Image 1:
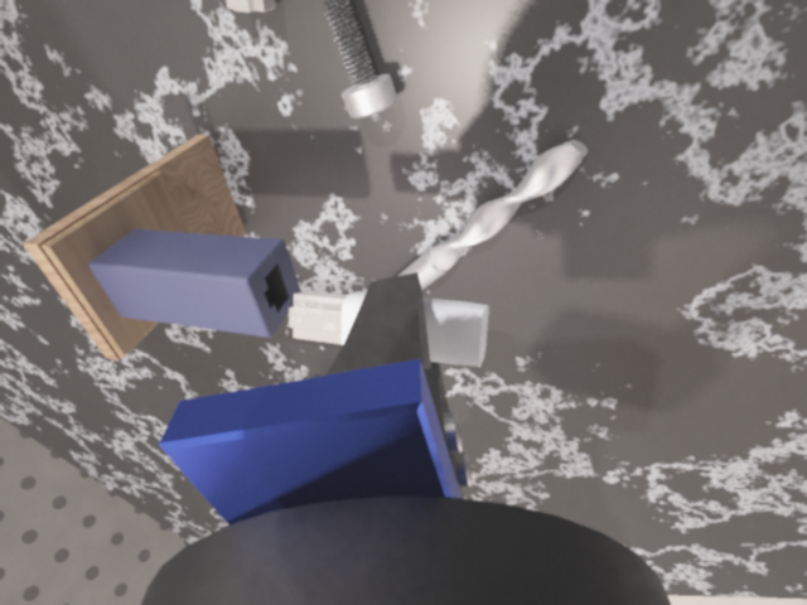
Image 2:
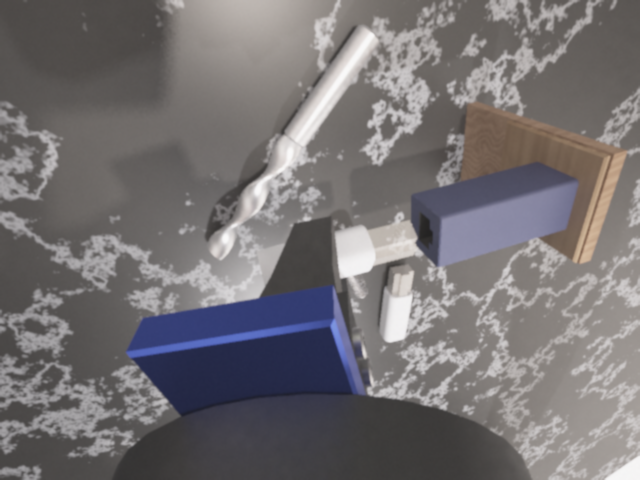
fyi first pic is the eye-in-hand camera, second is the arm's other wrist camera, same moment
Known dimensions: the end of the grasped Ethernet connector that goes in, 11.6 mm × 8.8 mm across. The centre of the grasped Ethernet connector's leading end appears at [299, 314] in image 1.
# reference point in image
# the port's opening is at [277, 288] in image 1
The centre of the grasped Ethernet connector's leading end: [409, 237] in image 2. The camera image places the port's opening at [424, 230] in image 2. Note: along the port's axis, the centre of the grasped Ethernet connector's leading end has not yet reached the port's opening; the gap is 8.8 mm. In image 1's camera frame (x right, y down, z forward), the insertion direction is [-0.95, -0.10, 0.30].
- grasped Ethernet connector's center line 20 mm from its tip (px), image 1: [369, 322]
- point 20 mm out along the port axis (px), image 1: [343, 295]
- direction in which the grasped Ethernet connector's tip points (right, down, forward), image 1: [-0.96, -0.10, 0.27]
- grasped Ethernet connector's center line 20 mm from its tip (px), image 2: [352, 251]
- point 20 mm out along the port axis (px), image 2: [371, 245]
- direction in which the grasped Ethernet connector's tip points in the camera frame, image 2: [0.96, -0.23, 0.17]
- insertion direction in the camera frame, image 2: [0.95, -0.26, 0.18]
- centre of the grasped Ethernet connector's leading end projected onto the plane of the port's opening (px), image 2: [433, 230]
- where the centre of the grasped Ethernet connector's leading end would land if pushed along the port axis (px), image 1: [270, 310]
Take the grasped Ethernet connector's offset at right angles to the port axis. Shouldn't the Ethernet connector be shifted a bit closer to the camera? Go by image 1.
No
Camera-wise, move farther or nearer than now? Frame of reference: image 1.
Farther
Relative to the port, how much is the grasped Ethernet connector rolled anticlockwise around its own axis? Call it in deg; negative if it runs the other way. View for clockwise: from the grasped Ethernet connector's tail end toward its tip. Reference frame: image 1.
-31
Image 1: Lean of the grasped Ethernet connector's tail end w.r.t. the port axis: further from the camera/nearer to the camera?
further
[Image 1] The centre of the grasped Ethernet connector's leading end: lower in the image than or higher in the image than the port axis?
lower
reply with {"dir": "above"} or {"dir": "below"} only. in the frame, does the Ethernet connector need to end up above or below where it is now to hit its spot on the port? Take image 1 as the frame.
{"dir": "above"}
